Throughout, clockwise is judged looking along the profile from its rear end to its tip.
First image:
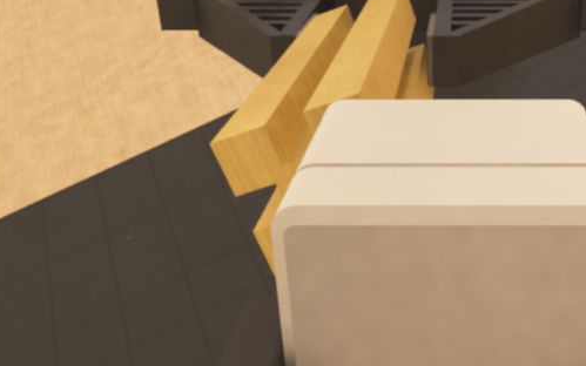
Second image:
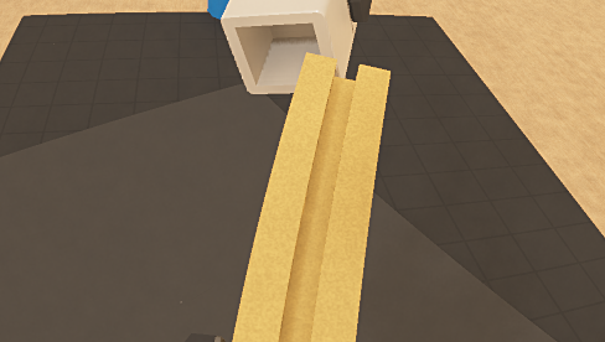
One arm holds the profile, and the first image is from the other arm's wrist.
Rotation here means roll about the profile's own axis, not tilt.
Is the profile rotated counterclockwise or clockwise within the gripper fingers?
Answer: clockwise
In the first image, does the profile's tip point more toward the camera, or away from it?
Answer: toward
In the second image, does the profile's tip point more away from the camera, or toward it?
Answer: away
